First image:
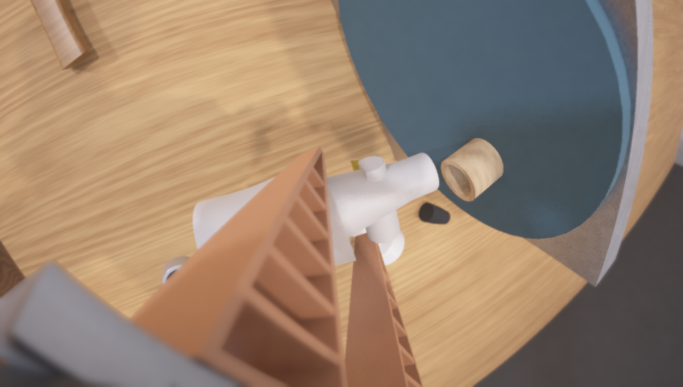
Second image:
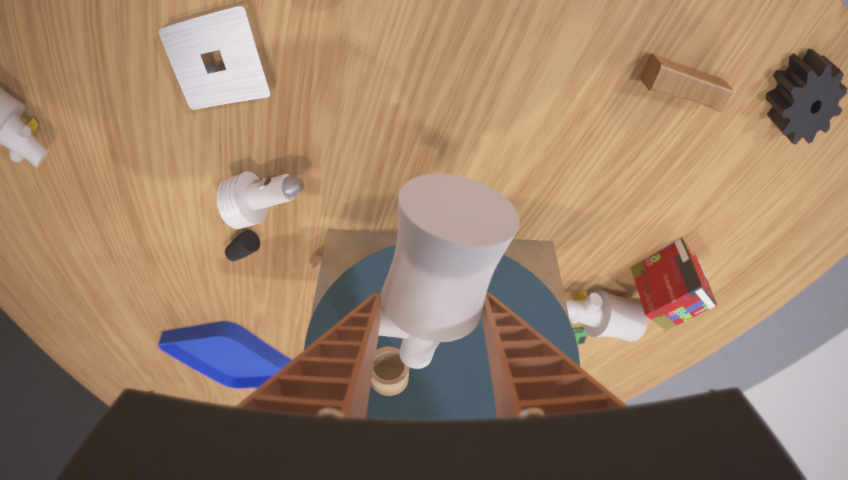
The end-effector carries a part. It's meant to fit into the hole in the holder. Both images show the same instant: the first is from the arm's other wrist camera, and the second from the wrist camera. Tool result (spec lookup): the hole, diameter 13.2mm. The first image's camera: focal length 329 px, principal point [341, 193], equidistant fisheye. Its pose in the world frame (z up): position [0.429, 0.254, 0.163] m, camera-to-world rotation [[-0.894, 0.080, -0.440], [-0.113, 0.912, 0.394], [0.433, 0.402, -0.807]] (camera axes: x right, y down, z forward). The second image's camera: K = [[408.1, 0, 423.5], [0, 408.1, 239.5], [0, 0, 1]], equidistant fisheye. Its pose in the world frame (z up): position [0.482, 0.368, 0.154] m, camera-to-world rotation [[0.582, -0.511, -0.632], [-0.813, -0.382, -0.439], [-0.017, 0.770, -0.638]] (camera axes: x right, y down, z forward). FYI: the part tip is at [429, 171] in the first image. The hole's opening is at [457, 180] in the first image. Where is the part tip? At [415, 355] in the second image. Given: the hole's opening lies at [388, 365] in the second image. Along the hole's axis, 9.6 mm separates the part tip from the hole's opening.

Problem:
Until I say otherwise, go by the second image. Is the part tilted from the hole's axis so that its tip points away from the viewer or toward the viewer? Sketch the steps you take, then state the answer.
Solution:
Tip at [415, 355]
50 mm back along its center line: [443, 262]
If it were straight, that would be at [423, 287]
The difference has a component of 28.5 px away from the viewer
At about 2.75 px/mm, that's 28.5 / 2.75 = 10.4 mm
Its back end leans asin(10.4 / 50) = 12° that way, so its tip points toward the viewer
=> toward
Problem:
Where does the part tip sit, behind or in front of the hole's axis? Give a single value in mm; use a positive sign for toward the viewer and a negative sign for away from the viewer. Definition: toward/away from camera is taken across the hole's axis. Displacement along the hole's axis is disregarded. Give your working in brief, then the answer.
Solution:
The second image: tip at [415, 355], hole at [388, 365]
The first image: tip at [429, 171], hole at [457, 180]
Let g be the gap along the axis, d the offset away from the second image's camera, and s the offset to the right in the second image
s ≈ 10.6 mm
In the second image it looks 3.5 mm out along the axis: 0.37 g + 0.92 d - 0.08 s = 3.5
In the first image it looks 5.3 mm out along the axis: 0.89 g + 0.32 d - 0.33 s = 5.3
Solving: g = 9.6 mm, d = 0.9 mm
=> -0.9
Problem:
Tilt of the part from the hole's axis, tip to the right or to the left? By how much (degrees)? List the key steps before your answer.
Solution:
Tip at [415, 355]
50 mm back along its center line: [443, 262]
If it were straight, that would be at [423, 287]
The difference has a component of 21.0 px to the right
At about 3.34 px/mm, that's 21.0 / 3.34 = 6.3 mm
Its back end leans asin(6.3 / 50) = 7° that way, so its tip points to the left
=> left, 7°
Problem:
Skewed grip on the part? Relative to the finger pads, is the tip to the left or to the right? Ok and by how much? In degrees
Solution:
left, 12°
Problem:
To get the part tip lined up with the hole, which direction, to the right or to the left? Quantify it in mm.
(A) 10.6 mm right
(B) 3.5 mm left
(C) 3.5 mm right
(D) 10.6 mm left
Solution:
D
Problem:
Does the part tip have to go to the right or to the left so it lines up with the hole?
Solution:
left
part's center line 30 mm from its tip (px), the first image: [342, 205]
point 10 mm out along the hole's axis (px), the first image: [437, 196]
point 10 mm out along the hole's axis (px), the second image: [388, 355]
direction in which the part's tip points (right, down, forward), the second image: [-0.19, 0.77, 0.61]
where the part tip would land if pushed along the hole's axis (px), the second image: [414, 364]
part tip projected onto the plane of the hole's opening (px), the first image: [450, 155]
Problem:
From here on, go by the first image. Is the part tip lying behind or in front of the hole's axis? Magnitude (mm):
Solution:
in front, 6.7 mm
